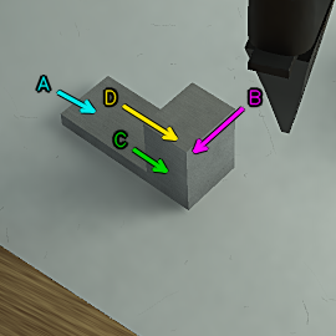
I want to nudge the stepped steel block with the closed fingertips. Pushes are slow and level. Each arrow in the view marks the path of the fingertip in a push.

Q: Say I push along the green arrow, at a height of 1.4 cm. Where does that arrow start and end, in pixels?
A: From [134, 150] to [165, 170]

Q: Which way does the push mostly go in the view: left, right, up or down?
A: right

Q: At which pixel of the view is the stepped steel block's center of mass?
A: [170, 140]

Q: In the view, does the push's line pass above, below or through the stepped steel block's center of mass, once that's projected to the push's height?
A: Below it

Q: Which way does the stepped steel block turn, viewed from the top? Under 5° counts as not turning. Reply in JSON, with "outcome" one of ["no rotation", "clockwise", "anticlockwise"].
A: {"outcome": "anticlockwise"}
